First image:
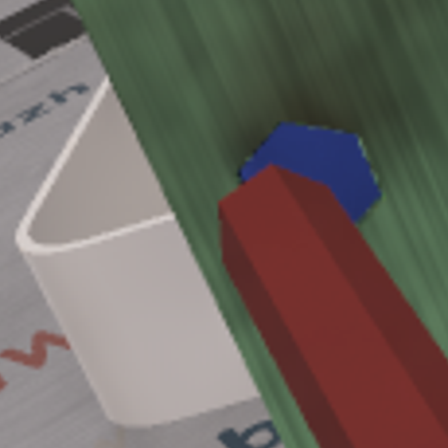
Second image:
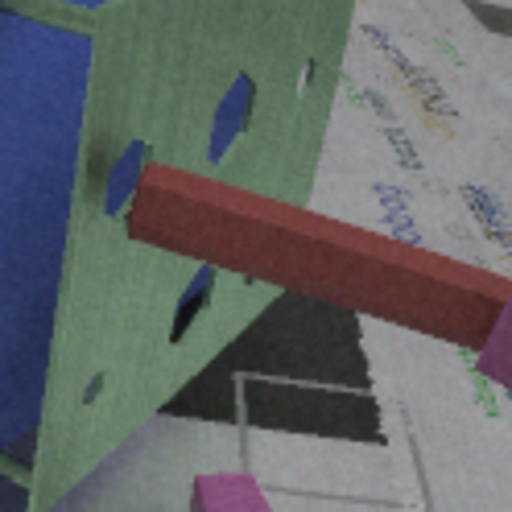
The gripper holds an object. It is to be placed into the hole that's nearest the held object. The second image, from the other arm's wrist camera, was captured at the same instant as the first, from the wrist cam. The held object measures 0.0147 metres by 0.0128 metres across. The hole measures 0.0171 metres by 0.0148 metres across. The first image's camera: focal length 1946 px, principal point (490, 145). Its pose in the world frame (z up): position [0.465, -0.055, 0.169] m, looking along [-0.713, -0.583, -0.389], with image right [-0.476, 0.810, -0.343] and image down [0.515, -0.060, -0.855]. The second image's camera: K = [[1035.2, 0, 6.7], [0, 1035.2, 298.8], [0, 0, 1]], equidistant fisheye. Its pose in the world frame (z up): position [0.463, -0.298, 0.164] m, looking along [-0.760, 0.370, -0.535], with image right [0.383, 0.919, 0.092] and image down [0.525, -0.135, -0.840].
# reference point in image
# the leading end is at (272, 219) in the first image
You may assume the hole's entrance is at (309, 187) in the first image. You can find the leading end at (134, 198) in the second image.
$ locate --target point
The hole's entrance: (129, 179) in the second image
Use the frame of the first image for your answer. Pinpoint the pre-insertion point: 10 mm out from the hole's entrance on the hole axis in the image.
(302, 226)
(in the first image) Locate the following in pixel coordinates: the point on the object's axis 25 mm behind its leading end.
(329, 314)
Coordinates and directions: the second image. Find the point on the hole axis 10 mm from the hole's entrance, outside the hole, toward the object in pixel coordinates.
(176, 198)
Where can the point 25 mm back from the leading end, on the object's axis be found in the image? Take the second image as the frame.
(267, 240)
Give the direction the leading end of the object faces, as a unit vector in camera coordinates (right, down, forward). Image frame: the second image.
[-0.94, -0.31, 0.17]
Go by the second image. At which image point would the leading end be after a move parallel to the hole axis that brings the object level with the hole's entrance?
(116, 190)
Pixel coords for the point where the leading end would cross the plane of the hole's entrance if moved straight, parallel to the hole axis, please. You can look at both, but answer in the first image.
(276, 204)
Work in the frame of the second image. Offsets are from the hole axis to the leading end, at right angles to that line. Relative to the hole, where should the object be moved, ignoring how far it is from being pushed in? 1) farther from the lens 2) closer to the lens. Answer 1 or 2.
1
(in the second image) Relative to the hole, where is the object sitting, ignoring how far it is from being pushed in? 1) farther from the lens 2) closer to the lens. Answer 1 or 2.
2
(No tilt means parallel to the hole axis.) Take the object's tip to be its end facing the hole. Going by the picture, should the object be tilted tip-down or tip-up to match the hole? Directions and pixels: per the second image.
tip-up
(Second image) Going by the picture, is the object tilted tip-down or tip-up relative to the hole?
tip-down
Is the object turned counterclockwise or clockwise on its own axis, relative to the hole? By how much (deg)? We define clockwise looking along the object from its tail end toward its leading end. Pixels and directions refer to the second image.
20 degrees clockwise
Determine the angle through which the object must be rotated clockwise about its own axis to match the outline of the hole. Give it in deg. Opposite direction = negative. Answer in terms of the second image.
-20
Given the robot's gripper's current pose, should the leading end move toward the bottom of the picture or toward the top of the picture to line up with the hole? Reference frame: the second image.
up
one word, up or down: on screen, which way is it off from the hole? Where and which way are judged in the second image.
down
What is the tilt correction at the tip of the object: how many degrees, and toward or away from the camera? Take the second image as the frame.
19° away from the camera
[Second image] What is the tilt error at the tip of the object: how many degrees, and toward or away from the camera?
19° toward the camera
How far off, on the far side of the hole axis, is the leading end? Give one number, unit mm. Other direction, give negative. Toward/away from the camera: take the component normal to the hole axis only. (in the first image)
3.0
